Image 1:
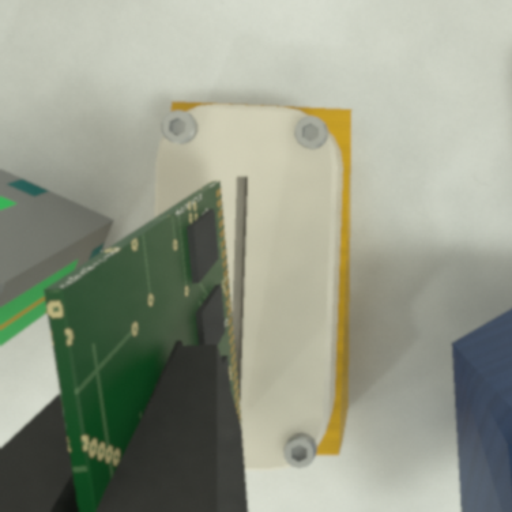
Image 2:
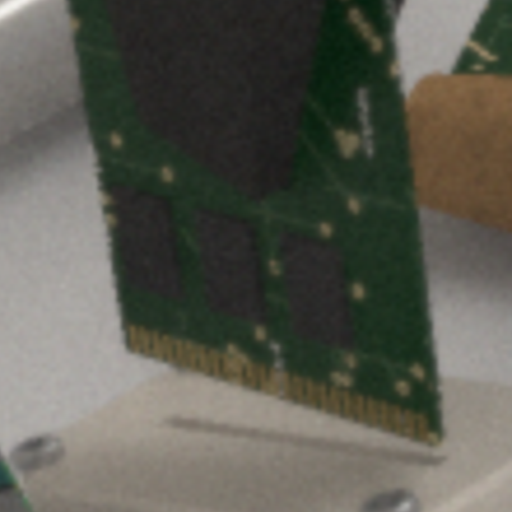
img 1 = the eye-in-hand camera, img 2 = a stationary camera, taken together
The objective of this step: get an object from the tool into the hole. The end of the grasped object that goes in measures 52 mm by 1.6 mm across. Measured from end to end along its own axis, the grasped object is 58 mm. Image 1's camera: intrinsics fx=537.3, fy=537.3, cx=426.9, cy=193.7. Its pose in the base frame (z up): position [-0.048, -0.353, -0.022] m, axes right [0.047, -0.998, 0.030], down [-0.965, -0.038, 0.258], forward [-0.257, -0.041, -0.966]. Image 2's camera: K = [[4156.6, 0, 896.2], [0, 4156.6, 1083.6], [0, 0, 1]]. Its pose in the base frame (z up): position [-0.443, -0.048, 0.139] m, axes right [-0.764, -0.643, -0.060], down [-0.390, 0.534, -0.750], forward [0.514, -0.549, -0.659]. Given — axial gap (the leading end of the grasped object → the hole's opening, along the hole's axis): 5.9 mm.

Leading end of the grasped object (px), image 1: (227, 307)
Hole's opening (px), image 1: (238, 300)
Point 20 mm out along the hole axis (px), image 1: (202, 324)
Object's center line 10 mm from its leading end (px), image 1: (215, 328)
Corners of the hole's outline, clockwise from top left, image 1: (236, 176), (248, 176), (239, 423), (228, 423)
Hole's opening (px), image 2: (298, 440)
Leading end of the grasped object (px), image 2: (282, 397)
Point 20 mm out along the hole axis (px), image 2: (244, 287)
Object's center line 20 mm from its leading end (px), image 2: (259, 240)
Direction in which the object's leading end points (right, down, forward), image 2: [0.05, 0.82, 0.56]
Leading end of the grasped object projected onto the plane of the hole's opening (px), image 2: (298, 441)
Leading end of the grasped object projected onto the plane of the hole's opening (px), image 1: (236, 301)
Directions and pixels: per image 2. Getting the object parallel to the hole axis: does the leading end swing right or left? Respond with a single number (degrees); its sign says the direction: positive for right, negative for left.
10
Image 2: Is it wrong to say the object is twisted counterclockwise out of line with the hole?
No
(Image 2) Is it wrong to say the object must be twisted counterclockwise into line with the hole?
Yes
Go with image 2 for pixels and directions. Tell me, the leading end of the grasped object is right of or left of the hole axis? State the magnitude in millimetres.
Left, 0.1 mm
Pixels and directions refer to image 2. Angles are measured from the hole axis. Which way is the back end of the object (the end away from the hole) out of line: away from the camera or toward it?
Toward it
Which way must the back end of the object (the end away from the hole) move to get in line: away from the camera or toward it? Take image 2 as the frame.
Away from the camera
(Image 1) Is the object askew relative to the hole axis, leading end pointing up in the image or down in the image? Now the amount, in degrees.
Up, 10°
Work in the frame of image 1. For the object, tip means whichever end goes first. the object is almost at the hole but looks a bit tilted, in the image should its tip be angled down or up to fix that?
its tip should be angled down.
